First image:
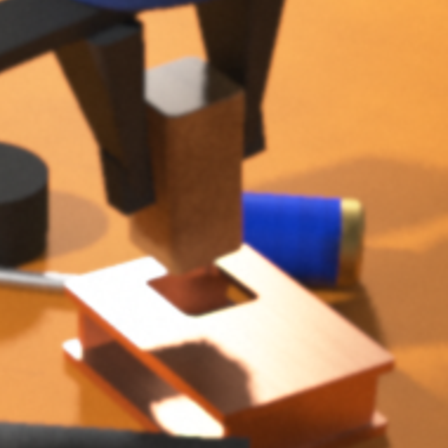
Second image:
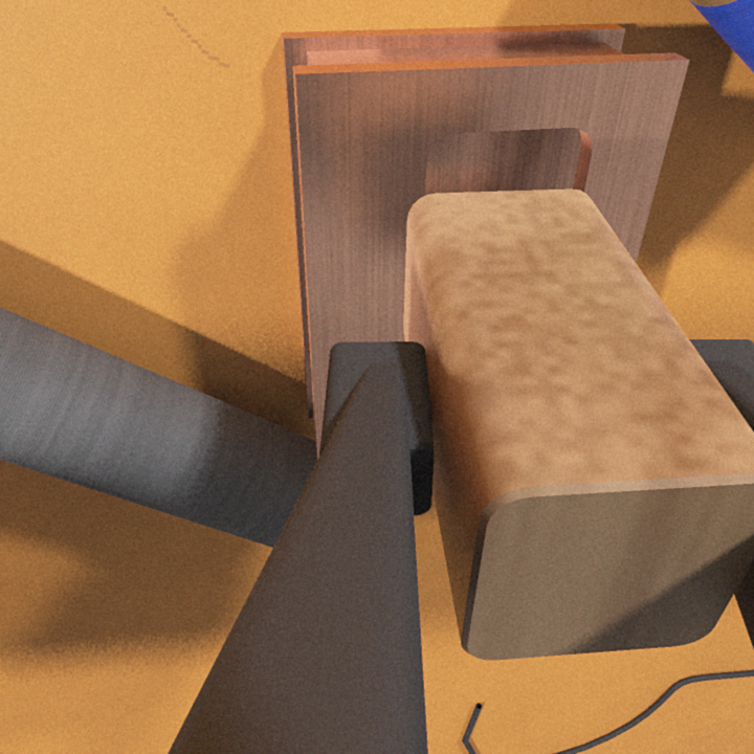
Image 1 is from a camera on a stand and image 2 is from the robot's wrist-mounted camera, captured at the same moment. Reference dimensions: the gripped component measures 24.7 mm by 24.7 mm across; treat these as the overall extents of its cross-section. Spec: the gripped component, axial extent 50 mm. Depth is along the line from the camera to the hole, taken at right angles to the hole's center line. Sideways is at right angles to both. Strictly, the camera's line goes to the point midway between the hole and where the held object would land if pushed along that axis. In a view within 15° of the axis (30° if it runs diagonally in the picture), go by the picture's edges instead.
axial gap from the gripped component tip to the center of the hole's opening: 16.8 mm
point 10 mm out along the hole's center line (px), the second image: (525, 241)
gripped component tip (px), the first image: (185, 244)
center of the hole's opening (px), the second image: (503, 213)
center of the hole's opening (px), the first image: (202, 289)
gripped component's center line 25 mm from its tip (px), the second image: (538, 389)
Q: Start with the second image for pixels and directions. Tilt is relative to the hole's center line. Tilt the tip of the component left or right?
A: Left
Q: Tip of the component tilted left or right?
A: Right
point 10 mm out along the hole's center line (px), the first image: (203, 258)
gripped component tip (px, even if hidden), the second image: (492, 272)
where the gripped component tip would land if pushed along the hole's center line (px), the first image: (182, 296)
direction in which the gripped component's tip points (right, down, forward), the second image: [-0.08, -0.64, 0.76]
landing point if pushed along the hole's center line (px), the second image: (460, 220)
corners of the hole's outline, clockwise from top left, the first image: (137, 280), (213, 258), (266, 298), (189, 322)
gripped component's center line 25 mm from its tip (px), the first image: (184, 166)
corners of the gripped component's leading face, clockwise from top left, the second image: (411, 196), (592, 190), (561, 336), (406, 343)
